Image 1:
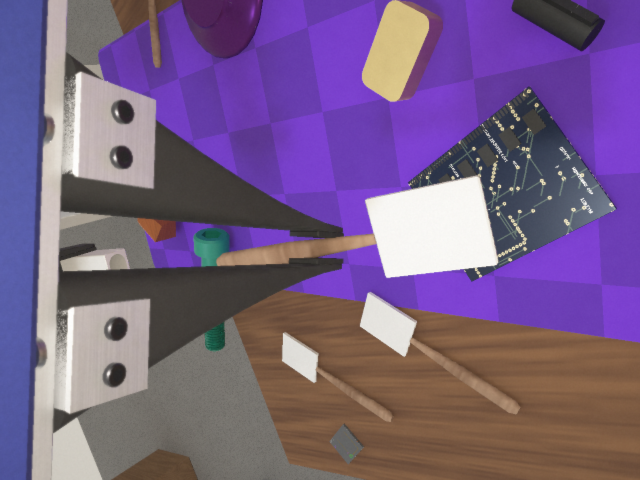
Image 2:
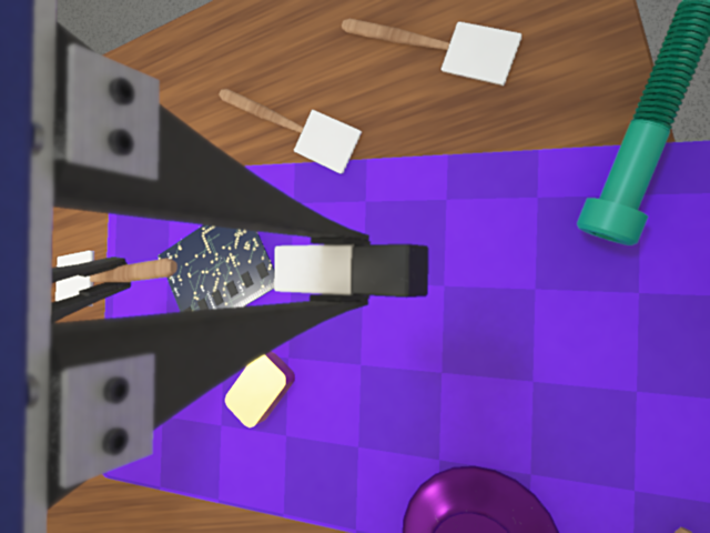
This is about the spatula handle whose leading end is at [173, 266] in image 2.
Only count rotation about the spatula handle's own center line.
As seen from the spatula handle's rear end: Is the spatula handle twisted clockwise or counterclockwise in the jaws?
Counterclockwise
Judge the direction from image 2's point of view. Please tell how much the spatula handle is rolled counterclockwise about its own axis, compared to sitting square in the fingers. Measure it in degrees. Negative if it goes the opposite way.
-20.5
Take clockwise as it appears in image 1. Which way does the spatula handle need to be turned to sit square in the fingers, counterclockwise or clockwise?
Clockwise
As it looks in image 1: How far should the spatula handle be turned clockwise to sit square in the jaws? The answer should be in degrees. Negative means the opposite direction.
20.5
